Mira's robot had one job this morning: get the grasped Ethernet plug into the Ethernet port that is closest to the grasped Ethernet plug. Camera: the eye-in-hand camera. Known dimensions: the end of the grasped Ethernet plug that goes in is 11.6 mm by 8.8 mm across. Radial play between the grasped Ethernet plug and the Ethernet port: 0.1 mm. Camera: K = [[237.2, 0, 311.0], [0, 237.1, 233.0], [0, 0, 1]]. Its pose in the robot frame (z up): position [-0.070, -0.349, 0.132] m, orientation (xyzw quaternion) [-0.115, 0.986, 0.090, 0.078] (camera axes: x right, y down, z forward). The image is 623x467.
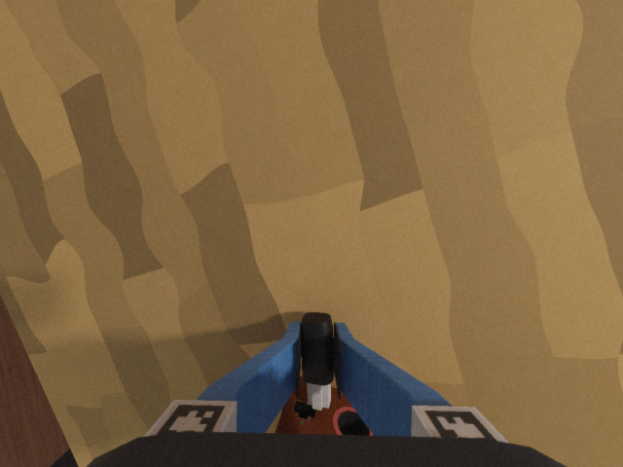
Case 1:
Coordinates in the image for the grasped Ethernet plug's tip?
[319, 402]
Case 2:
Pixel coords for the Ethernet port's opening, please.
[304, 409]
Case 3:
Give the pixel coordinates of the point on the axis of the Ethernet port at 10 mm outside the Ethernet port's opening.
[308, 393]
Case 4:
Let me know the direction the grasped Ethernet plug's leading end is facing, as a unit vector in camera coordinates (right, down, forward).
[0.04, 1.00, 0.08]
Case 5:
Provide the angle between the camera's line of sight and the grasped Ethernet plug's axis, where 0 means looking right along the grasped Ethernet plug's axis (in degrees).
50 deg
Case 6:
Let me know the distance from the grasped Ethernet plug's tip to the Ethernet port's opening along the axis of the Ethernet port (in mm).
4 mm
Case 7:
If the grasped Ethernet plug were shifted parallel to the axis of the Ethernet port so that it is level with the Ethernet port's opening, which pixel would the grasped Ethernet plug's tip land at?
[317, 408]
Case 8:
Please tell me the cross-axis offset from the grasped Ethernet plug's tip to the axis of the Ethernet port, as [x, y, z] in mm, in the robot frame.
[6.9, 0.0, 3.1]
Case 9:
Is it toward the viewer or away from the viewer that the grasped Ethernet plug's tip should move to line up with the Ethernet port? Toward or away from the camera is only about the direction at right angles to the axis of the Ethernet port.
Toward
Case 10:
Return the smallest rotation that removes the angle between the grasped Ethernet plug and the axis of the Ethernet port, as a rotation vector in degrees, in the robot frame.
[-4, 0, -15]
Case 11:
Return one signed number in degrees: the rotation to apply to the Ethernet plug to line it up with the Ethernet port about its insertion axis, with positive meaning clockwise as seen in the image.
-6
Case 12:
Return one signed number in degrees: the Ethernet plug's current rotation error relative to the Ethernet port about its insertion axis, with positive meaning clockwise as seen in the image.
6
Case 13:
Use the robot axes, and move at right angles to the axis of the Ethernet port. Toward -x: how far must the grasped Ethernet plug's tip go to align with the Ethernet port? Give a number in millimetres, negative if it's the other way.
-7
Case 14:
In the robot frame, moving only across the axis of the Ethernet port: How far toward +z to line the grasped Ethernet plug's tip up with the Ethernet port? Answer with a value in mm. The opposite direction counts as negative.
3
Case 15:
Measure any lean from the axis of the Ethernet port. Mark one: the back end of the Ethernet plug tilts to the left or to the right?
left
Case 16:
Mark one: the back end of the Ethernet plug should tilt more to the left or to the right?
right
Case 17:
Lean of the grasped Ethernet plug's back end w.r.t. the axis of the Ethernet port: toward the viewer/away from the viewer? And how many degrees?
Away, 4 deg
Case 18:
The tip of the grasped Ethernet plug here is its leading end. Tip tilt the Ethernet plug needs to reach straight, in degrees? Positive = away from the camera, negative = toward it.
+4°
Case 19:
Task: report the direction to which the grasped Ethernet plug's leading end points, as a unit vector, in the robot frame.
[-0.27, 0.96, 0.07]
